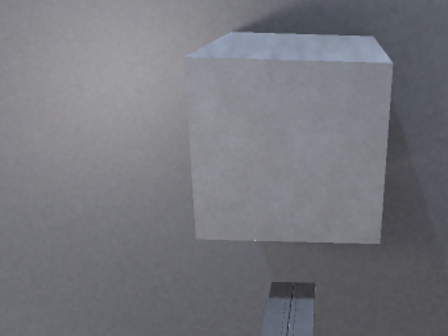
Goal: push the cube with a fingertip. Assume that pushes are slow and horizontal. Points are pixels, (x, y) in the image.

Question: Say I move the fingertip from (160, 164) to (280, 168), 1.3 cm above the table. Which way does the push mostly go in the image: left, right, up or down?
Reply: right

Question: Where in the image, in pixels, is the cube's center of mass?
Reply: (296, 124)

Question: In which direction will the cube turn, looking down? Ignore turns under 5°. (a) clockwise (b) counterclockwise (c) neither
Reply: b
